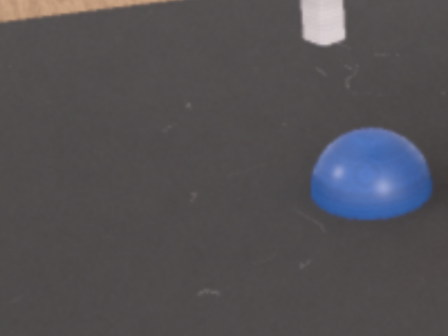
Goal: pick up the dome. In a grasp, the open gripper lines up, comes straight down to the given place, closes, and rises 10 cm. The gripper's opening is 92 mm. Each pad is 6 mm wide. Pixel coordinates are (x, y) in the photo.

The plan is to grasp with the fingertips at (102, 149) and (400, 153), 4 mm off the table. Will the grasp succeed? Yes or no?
No
